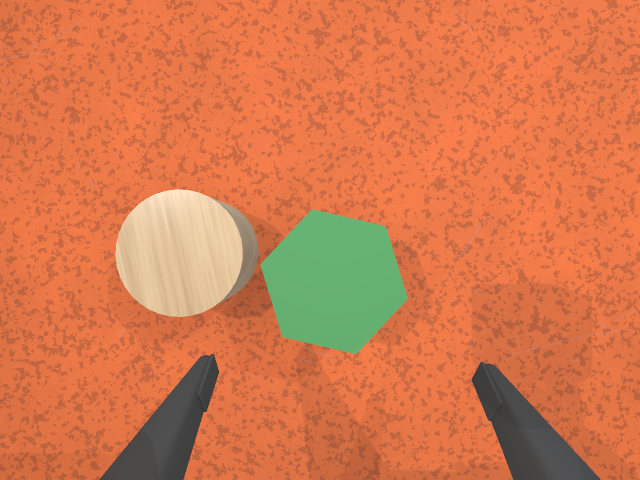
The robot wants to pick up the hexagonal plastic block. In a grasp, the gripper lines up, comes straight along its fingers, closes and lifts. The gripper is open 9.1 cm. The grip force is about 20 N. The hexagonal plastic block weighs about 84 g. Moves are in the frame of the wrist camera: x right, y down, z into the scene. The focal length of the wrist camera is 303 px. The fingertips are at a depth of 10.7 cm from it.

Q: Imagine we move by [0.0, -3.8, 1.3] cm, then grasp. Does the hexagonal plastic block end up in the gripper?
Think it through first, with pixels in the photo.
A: Open fingertips: [228, 253] and [459, 259]
Their height above the table: 4.0 cm
Way in: clear.
The fingers overlap it by 0.7 cm from their tips.
Width at the pads: 5.3 cm
Once gripped, the pads press on it about 10° from head-on.
Weight: about 84 g
Center of mass: [332, 275]
The pads can hold that.
Answer: Yes.
